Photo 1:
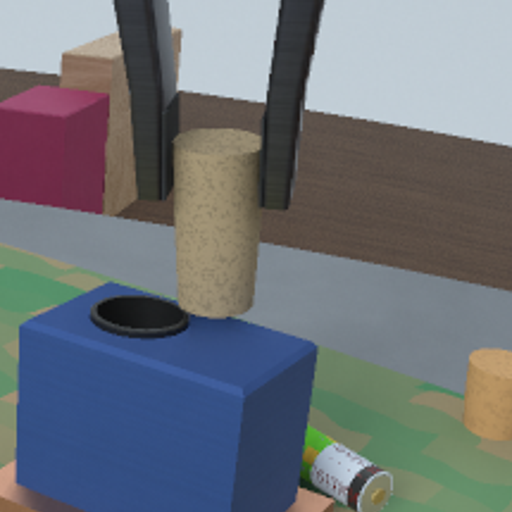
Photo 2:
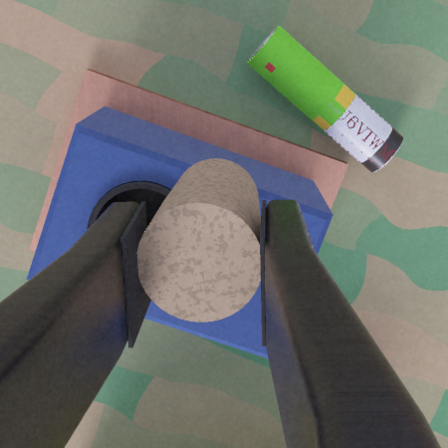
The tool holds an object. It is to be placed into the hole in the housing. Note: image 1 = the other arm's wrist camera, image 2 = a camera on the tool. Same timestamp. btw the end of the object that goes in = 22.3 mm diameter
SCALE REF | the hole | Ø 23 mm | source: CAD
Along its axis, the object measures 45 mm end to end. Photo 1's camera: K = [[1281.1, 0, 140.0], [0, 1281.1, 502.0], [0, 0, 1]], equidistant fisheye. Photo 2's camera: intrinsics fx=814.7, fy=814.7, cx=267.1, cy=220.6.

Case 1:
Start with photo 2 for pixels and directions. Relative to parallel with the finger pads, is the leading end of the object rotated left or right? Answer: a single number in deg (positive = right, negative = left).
0
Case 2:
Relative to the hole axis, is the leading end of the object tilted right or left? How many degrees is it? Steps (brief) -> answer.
Leading end at [216, 199]
30 mm back along its center line: [206, 239]
If it were straight, that would be at [214, 229]
The difference has a component of 8.9 px left
At about 4.94 px/mm, that's 8.9 / 4.94 = 1.8 mm
Its back end leans asin(1.8 / 30) = 3° that way, so its leading end points right
Answer: Right, 3°
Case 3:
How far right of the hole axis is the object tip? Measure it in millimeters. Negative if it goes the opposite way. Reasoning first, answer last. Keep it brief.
Leading end at [216, 199], hole at [141, 235]
Gap along the axis ≈ 2.4 mm
Pushed straight in, it lands at [216, 197]
Its miss has a component of 76.5 px right
Scale that way ≈ 4.15 px/mm
Offset = 76.5 / 4.15 = 18.4 mm
Answer: 18.4
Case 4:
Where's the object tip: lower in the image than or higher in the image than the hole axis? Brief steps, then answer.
Leading end at [216, 199], hole at [141, 235]
Gap along the axis ≈ 2.4 mm
Pushed straight in, it lands at [216, 197]
Its miss has a component of 37.0 px up in the image
Scale that way ≈ 4.03 px/mm
Offset = 37.0 / 4.03 = 9.2 mm
Answer: Higher
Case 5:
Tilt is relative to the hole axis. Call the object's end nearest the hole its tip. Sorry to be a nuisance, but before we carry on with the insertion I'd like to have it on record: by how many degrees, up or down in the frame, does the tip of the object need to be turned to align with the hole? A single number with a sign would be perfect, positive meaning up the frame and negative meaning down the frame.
-4°
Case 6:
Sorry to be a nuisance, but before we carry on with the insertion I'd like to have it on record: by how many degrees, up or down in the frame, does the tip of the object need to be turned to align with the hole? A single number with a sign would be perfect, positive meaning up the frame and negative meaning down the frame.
-4°
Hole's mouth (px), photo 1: [140, 312]
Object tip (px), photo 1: [215, 301]
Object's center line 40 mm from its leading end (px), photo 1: [219, 158]
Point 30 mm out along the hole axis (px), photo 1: [148, 203]
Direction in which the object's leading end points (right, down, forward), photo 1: [0.00, 0.84, 0.55]
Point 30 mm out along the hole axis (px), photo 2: [126, 270]
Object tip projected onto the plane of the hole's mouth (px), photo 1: [214, 310]
